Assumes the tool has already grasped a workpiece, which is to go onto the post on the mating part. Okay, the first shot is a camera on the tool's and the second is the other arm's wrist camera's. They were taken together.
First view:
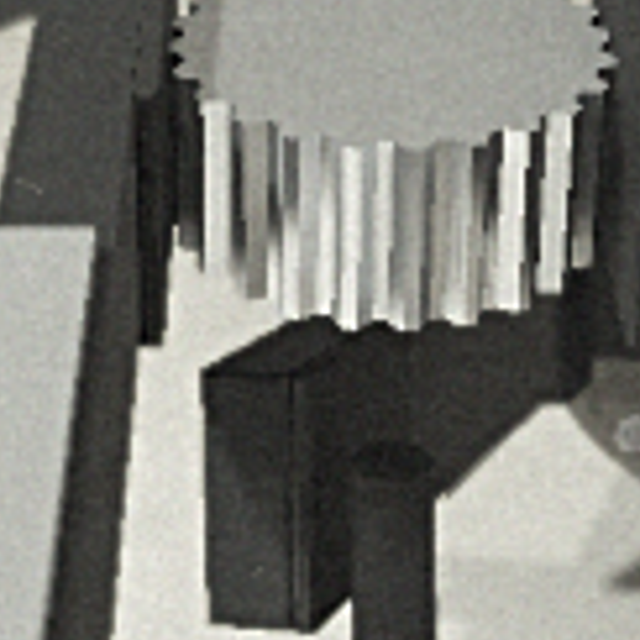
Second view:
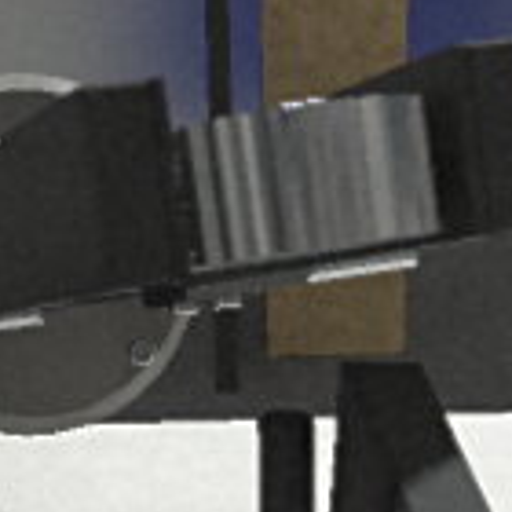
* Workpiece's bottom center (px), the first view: (386, 210)
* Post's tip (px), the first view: (390, 454)
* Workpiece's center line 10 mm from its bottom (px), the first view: (389, 95)
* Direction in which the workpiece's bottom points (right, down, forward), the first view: [0.00, 0.90, 0.44]
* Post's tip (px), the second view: (285, 415)
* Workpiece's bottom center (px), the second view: (289, 255)
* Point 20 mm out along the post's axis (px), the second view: (283, 246)
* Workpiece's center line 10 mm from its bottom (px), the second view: (277, 166)
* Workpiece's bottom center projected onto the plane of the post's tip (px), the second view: (292, 419)
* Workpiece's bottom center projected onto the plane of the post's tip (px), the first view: (390, 444)
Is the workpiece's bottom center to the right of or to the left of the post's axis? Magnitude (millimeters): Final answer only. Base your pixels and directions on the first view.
0 mm
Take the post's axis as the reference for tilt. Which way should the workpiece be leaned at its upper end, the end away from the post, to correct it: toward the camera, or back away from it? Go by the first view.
Back away from it
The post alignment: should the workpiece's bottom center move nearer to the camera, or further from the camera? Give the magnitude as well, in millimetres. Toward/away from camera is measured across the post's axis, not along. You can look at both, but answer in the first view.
Nearer, 2 mm
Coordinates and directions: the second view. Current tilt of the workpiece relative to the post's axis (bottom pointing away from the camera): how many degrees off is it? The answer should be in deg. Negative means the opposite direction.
-12
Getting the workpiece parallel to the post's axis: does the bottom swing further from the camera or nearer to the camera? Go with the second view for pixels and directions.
Further
